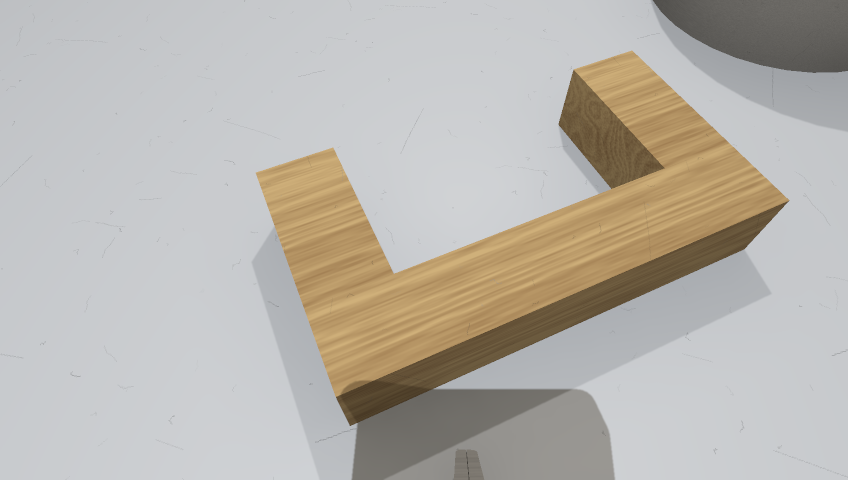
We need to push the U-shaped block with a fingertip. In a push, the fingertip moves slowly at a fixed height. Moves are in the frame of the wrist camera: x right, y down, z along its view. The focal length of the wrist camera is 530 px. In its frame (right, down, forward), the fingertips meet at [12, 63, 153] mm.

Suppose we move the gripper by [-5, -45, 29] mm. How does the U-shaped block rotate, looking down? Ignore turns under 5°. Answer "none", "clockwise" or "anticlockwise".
clockwise

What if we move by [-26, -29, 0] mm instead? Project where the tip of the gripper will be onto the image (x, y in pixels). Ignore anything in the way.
[376, 357]

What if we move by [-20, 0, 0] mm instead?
[396, 458]

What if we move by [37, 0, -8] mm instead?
[601, 470]
